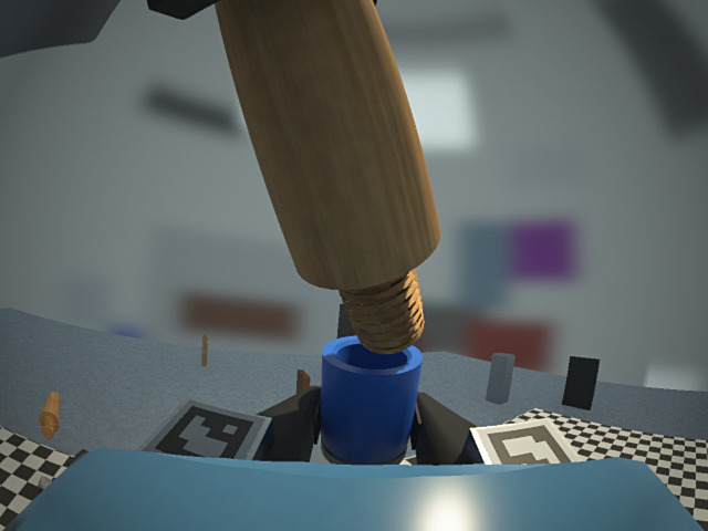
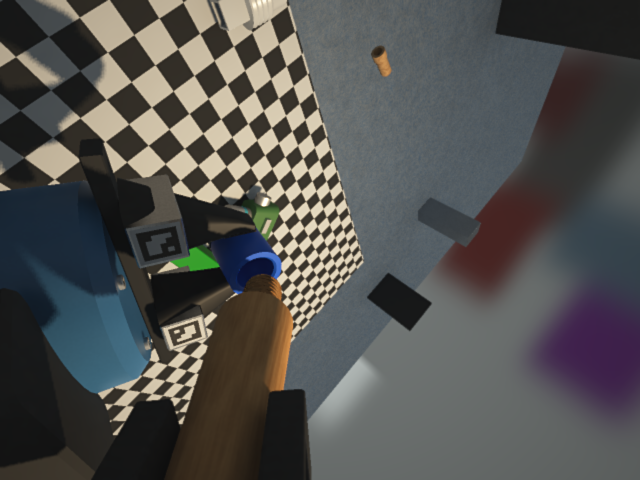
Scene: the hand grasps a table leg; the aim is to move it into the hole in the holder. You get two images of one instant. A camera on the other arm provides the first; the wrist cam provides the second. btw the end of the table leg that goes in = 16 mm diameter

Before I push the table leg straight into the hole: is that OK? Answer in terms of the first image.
Not yet. Tilt the table leg's rear end 14 degrees right and 32 degrees farther from the camera, pivoting on its tip. Move the table leg 3.7 mm left. Then guide it straight in.
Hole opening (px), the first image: (372, 352)
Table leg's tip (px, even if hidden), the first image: (390, 328)
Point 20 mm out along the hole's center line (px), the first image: (378, 266)
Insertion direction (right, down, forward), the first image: [-0.05, 0.99, 0.09]
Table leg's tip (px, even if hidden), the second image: (263, 289)
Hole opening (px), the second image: (256, 274)
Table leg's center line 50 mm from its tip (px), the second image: (241, 382)
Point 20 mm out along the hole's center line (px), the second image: (277, 306)
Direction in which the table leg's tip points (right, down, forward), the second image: [-0.06, -0.36, 0.93]
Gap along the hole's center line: 6.2 mm
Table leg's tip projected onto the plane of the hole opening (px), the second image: (257, 280)
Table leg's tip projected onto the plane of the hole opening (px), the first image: (388, 352)

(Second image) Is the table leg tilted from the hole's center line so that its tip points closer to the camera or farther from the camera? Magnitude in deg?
Farther, 28 degrees

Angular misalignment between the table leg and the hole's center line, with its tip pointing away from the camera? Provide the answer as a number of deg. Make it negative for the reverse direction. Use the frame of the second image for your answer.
28
